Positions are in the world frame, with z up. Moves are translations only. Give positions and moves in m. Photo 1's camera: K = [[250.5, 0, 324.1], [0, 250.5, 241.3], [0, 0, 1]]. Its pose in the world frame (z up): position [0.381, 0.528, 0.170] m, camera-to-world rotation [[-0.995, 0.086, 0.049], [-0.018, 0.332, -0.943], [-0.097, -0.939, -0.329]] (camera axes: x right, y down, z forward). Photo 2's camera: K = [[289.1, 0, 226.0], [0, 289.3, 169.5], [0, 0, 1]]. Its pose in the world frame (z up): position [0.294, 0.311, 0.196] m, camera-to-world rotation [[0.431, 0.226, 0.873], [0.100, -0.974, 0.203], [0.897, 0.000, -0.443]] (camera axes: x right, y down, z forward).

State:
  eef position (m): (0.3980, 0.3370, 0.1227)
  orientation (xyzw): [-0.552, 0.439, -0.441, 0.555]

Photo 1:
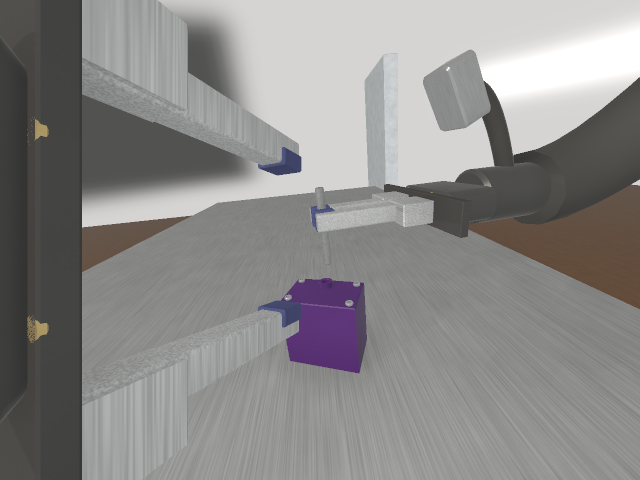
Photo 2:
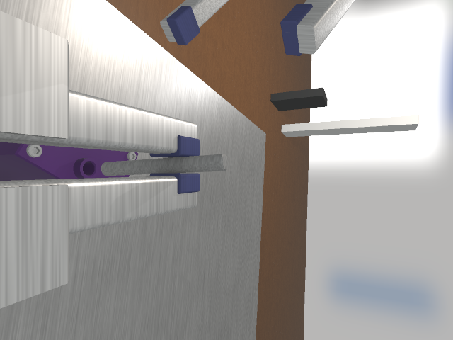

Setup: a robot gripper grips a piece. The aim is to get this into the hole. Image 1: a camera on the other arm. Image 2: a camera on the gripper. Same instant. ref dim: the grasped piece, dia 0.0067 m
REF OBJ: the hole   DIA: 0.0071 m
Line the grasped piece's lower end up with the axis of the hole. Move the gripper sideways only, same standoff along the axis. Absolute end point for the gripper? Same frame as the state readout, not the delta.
(0.4013, 0.3379, 0.1227)
